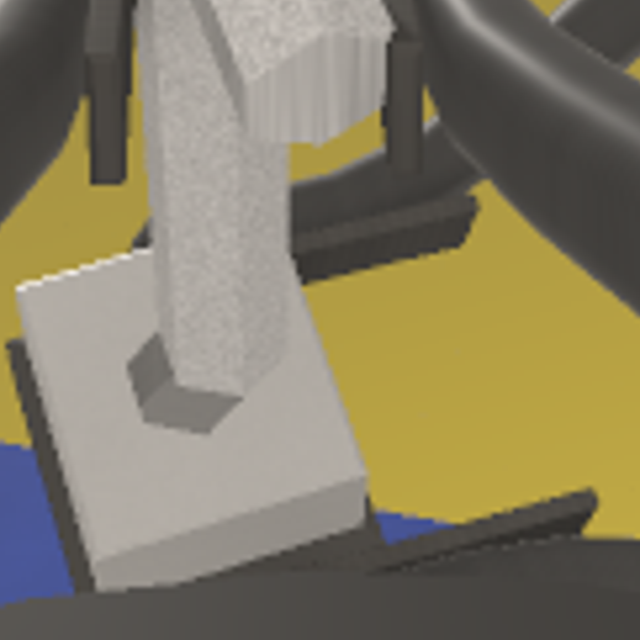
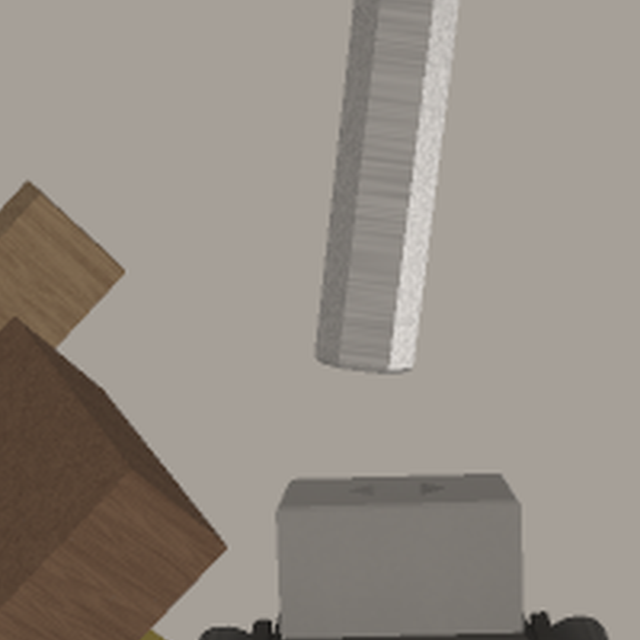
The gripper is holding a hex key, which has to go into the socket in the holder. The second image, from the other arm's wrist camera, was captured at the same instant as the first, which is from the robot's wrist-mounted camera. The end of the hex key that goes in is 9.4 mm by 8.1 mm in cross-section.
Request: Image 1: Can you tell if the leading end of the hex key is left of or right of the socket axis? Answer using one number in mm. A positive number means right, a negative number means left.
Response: 2.7
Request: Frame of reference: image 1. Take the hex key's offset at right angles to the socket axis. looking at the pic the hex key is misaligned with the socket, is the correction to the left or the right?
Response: to the left
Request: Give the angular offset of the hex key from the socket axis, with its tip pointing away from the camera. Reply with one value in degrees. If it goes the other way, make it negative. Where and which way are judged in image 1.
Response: -9
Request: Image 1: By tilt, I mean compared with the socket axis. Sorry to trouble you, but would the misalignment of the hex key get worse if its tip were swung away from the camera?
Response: No
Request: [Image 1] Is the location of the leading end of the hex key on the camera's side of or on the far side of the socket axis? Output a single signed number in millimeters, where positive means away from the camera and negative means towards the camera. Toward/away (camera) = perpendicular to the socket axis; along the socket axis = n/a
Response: -2.3
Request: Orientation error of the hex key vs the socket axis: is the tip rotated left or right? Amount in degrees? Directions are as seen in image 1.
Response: 0 degrees
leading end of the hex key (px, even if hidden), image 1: [223, 345]
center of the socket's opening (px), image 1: [187, 376]
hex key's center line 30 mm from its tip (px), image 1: [213, 97]
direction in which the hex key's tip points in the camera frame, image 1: [0.01, 0.66, 0.75]
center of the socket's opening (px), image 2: [397, 489]
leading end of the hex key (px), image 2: [363, 368]
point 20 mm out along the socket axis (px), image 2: [391, 279]
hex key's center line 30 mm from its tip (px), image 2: [402, 34]
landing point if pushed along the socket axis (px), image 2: [366, 492]
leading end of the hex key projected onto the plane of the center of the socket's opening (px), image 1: [224, 404]
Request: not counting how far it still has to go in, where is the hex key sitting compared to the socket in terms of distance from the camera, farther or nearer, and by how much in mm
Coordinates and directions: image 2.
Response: nearer, 2.0 mm
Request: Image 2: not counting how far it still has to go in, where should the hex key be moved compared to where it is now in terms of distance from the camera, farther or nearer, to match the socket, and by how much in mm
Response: farther, 2.0 mm
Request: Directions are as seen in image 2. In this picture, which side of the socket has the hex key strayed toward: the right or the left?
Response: It has strayed toward the left.
